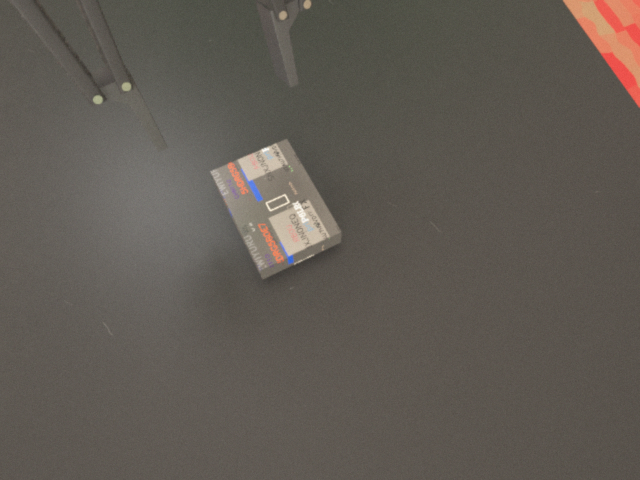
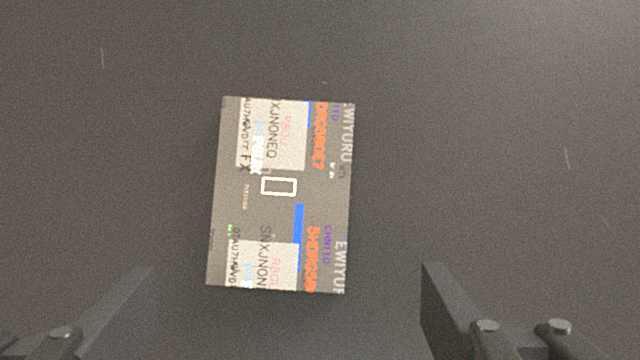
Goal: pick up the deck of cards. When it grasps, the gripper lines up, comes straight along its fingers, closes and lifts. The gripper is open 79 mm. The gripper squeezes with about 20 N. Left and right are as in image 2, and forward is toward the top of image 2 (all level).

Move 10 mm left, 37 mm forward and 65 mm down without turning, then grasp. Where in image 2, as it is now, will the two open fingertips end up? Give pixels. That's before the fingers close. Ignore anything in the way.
(185, 195) and (366, 192)

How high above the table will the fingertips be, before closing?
11 mm

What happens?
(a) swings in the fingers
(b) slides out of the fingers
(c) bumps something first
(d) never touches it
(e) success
e
